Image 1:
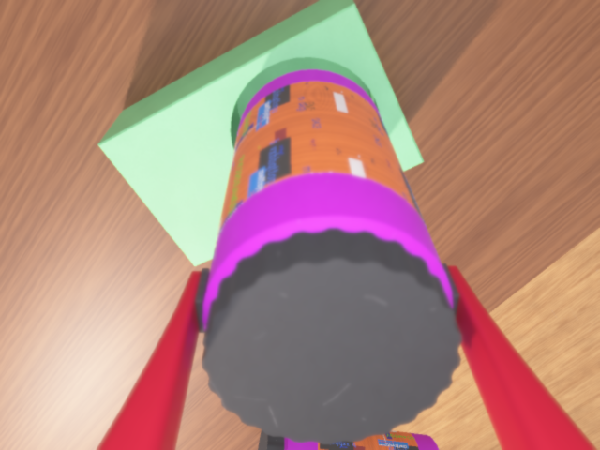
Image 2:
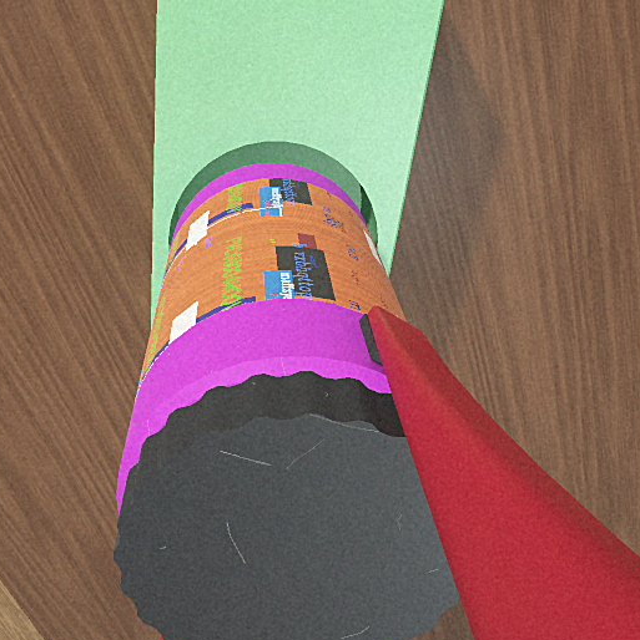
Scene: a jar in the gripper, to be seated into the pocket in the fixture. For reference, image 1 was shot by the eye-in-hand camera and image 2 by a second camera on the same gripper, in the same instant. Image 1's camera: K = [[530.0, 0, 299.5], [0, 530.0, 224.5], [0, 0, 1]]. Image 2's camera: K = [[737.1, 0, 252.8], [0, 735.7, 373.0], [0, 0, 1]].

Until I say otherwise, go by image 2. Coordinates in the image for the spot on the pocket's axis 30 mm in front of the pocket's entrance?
(276,286)
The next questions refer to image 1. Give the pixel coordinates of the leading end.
(310,140)
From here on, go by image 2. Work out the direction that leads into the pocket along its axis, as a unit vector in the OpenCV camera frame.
[-0.01, -0.52, 0.85]
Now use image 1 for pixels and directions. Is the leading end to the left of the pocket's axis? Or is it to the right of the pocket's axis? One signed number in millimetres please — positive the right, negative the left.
2
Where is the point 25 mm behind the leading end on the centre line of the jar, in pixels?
(313,165)
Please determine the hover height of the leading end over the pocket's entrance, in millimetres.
8
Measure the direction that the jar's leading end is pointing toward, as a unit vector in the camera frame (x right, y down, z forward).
[-0.02, -0.54, 0.84]
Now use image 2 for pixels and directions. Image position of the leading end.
(270,260)
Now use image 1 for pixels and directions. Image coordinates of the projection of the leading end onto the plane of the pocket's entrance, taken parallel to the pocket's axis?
(309,133)
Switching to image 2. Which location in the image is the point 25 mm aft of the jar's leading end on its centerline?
(273,294)
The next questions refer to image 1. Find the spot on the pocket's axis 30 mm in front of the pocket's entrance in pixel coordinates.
(308,162)
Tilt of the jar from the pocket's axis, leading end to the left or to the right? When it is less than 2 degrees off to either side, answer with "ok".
ok
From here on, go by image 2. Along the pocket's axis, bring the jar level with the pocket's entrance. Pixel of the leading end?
(270,251)
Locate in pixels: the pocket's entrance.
(273,247)
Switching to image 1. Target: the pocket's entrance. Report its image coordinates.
(305,133)
